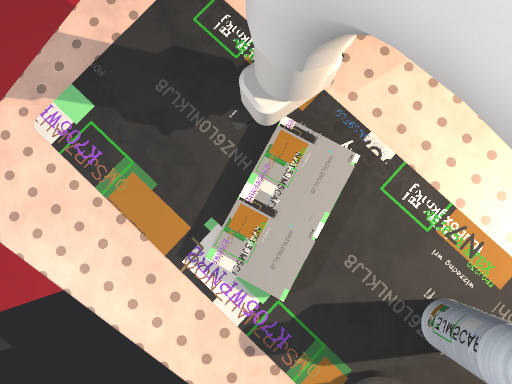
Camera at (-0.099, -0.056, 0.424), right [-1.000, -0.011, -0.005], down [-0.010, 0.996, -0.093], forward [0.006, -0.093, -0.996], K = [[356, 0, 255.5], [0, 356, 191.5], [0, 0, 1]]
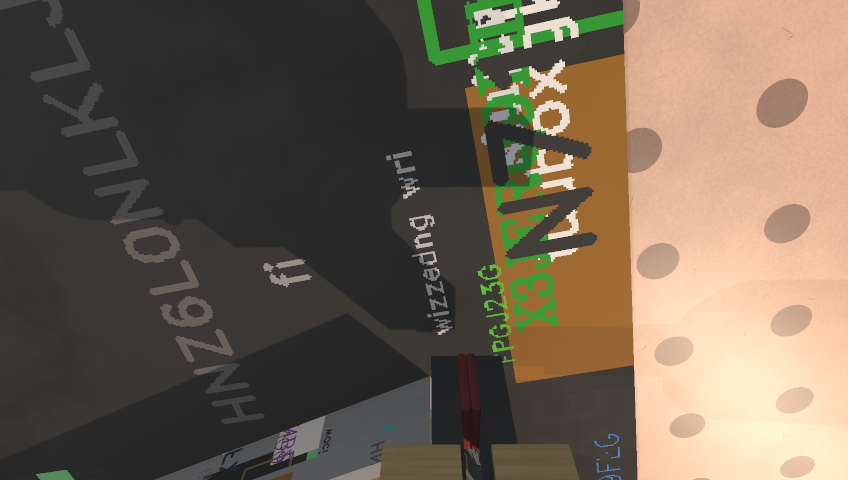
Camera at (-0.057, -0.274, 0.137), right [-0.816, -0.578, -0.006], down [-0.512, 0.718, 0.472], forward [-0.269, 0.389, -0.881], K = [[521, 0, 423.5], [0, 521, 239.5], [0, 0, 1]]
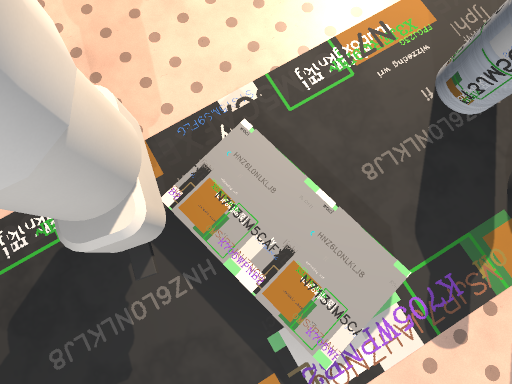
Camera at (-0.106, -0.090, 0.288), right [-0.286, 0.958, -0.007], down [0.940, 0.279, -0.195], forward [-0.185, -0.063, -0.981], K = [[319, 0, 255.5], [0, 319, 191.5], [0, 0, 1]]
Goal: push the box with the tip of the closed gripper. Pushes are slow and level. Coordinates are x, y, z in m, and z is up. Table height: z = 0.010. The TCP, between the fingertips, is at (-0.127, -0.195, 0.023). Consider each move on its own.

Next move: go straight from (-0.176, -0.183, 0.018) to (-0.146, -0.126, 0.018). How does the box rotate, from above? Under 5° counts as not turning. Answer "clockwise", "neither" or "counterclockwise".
neither

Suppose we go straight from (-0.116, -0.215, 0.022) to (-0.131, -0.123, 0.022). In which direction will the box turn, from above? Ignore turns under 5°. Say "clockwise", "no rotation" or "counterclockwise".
clockwise

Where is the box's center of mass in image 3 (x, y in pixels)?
(281, 235)

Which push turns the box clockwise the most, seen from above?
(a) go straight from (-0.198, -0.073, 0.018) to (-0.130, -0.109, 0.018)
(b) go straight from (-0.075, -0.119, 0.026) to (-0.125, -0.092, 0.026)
(b)

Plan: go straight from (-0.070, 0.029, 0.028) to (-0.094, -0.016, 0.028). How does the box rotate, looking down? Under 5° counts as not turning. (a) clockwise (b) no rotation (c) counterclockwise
b

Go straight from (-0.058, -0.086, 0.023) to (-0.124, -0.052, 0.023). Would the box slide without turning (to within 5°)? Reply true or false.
false

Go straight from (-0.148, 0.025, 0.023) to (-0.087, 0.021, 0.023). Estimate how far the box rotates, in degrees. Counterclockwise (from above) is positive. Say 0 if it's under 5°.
-20

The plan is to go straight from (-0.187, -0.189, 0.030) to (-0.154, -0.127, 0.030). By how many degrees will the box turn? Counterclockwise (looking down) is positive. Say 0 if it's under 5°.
0
